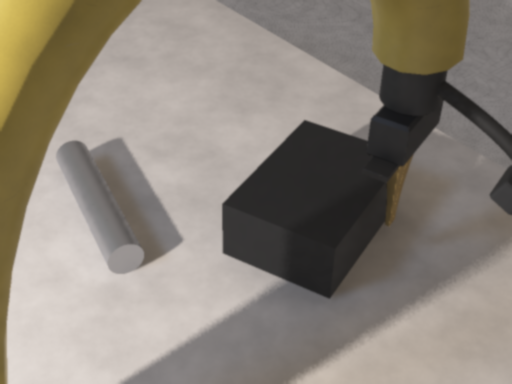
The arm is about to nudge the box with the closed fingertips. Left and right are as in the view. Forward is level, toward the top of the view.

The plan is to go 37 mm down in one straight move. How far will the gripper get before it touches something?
All the way
